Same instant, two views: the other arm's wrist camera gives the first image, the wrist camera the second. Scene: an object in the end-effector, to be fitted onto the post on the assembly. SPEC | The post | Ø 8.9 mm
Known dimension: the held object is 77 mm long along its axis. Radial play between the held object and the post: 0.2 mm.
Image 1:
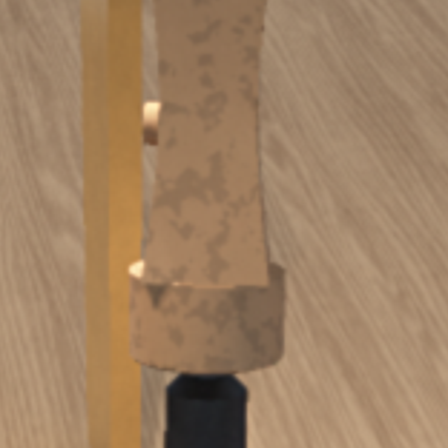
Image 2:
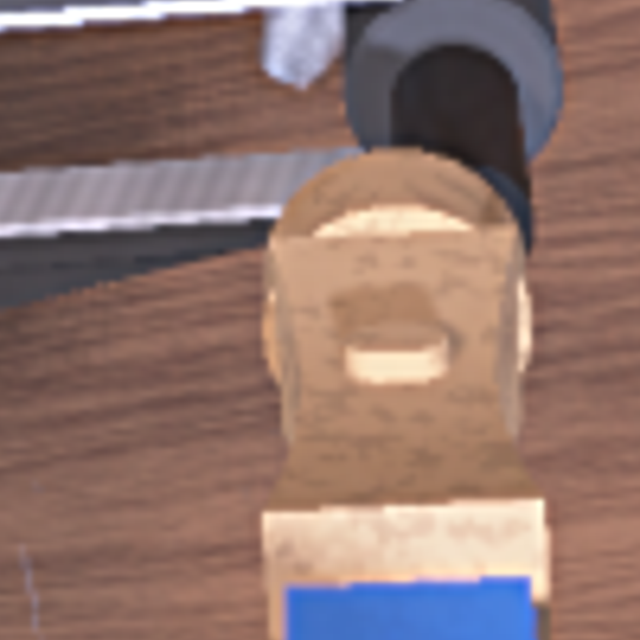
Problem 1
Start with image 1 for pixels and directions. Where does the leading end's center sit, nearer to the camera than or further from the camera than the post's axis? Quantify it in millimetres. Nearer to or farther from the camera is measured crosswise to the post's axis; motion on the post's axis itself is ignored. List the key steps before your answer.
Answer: Image 1: leading end at [206, 355], post at [206, 371]
Image 2: leading end at [395, 267], post at [465, 242]
Let g be the gap along the axis, d the offset away from image 1's camera, and s the offset to the right in image 1
s ≈ -0.1 mm
In image 1 it looks 1.7 mm out along the axis: 0.97 g + 0.26 d = 1.7
In image 2 it looks -4.4 mm across the axis (right is positive): 1.0 d + 0.01 s = -4.4
Solving: g = 2.9 mm, d = -4.4 mm
So: nearer, 4.4 mm
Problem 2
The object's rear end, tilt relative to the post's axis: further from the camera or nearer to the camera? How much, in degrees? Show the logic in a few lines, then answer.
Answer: If it were straight, the object would be seen about 75° from end-on
It's seen about 75° from end-on
Its rear end leans 75 - 75 = 0°
So: 0°
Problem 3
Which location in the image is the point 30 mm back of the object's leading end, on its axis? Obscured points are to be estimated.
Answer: [211, 61]
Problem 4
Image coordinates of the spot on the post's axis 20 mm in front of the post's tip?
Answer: [209, 185]
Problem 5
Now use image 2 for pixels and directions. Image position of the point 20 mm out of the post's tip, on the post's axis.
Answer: [476, 383]
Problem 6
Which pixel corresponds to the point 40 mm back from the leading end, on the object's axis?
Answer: [407, 582]
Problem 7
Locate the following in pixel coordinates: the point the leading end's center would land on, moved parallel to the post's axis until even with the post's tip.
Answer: [394, 247]
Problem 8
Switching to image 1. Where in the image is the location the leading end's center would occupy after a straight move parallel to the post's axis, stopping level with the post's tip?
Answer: [205, 382]
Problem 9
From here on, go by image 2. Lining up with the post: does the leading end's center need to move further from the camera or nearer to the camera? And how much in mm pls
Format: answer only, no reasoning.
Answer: nearer, 0.1 mm
